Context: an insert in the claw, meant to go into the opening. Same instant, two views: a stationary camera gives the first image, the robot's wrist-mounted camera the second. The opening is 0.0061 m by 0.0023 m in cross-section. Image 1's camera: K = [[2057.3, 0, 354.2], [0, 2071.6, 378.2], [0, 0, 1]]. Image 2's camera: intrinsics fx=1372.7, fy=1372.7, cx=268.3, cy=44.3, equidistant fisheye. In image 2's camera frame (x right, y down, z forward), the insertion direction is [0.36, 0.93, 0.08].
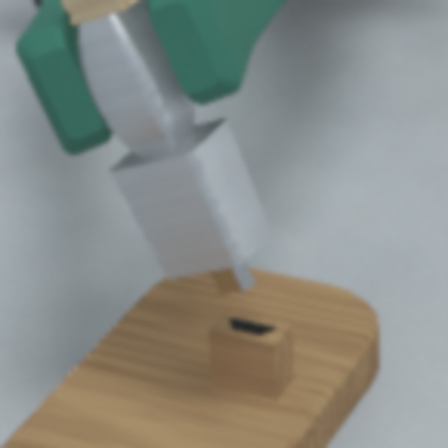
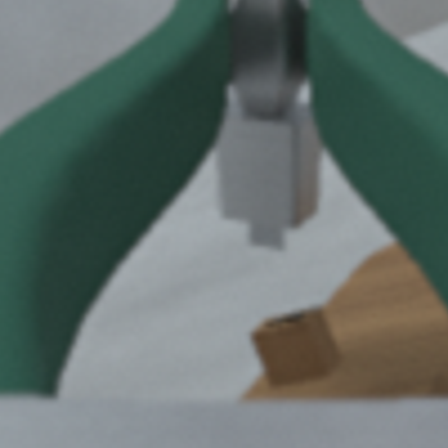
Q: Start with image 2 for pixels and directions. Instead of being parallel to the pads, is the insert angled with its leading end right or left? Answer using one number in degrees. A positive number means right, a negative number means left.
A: 0
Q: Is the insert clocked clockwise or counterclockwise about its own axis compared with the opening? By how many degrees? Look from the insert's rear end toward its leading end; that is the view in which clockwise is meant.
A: Unclear from this view: probably between 17 degrees clockwise and 14 degrees counterclockwise. A closer look or another angle would help.
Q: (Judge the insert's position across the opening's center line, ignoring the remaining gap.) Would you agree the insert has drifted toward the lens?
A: No
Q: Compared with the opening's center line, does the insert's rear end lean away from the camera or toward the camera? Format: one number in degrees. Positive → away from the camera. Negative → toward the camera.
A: -12
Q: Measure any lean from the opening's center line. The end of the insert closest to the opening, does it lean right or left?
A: It leans left.
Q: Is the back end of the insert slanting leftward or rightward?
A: It slants rightward.
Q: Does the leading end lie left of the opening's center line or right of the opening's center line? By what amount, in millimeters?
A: right, 2 mm
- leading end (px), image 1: (235, 289)
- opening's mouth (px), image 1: (250, 327)
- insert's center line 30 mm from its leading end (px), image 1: (132, 68)
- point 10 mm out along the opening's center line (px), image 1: (246, 259)
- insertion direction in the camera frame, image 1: [0.02, 0.82, 0.57]
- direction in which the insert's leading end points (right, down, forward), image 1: [0.38, 0.84, 0.38]
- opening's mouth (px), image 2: (284, 319)
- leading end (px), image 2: (268, 245)
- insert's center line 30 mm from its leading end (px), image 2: (268, 37)
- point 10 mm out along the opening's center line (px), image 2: (258, 254)
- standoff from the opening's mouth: 9 mm
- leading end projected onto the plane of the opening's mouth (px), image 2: (292, 305)
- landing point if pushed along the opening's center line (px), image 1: (239, 353)
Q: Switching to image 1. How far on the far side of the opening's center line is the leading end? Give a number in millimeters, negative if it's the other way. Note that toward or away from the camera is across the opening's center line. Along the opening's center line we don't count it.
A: -6
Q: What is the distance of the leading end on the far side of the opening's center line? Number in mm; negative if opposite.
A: -6
